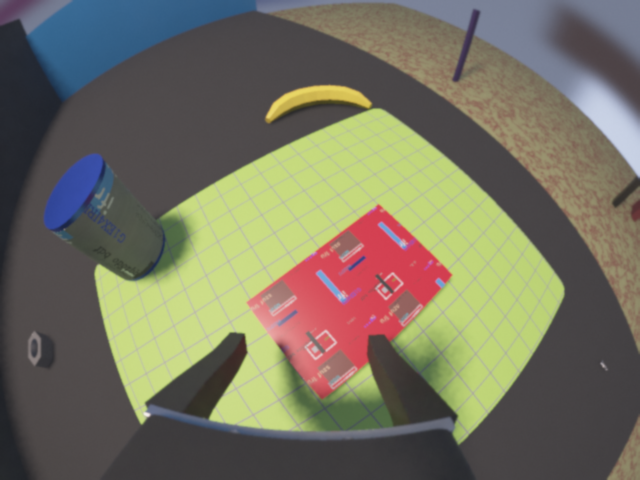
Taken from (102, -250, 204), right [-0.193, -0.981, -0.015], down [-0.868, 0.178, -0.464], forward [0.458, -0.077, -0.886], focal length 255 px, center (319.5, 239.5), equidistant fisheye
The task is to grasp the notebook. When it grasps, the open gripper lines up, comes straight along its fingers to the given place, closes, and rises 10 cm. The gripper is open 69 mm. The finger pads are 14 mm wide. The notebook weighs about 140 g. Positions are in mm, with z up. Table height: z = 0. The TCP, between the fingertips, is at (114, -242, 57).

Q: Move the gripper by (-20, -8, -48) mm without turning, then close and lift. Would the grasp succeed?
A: No.

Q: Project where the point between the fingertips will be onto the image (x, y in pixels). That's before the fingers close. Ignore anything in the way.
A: (325, 373)

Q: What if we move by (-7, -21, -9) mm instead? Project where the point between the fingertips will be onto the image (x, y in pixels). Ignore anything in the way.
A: (343, 352)

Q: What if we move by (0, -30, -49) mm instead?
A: (349, 342)

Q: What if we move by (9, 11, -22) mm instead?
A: (288, 337)

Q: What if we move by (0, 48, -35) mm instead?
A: (243, 359)

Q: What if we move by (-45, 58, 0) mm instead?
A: (221, 431)

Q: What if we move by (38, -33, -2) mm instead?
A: (347, 274)
